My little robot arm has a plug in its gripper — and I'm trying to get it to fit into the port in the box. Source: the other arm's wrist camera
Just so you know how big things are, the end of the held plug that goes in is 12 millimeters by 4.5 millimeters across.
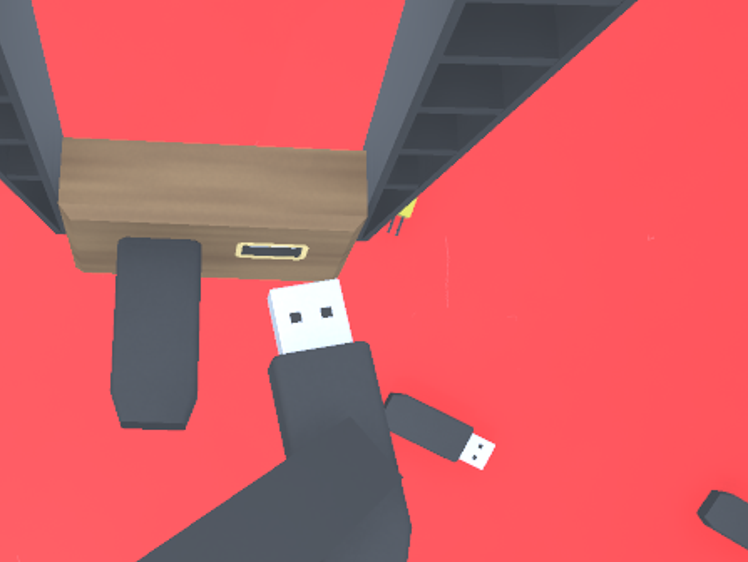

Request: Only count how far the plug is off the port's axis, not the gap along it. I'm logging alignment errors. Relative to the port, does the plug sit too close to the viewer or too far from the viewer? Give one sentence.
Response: It sits too close to the viewer.
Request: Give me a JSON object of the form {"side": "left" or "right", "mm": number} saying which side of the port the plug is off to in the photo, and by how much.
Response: {"side": "right", "mm": 6}
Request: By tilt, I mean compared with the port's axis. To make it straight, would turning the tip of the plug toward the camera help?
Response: No
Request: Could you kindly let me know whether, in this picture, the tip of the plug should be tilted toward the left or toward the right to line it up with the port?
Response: The tip should be tilted toward the right.
